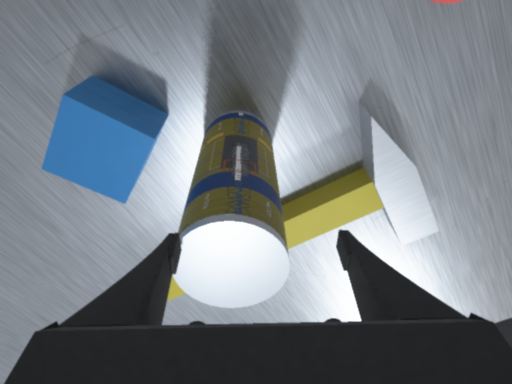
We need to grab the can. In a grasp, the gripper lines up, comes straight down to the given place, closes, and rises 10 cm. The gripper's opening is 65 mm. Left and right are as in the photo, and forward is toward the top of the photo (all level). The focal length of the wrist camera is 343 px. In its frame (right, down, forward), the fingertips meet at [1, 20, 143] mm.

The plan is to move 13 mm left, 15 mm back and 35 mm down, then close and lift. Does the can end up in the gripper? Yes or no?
Yes

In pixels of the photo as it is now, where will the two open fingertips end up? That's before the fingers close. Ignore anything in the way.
[170, 219] and [294, 217]
